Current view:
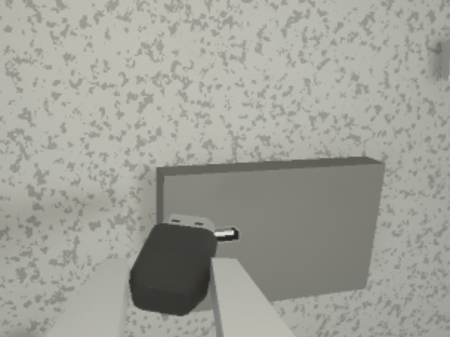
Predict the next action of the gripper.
Tilt the held object's tail end 26 deg right and 4 deg up in the image, pivoting on its tip. Move the held object 15.5 mm right and 13.4 mm down in the image. Then slide it straight in.
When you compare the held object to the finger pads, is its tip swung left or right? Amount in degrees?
12 deg right
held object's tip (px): [189, 222]
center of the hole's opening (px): [218, 235]
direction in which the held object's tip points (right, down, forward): [0.20, -0.34, 0.92]
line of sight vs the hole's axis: 32 deg
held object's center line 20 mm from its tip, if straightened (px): [214, 255]
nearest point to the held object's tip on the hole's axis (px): [240, 260]
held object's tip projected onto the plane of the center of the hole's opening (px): [172, 200]
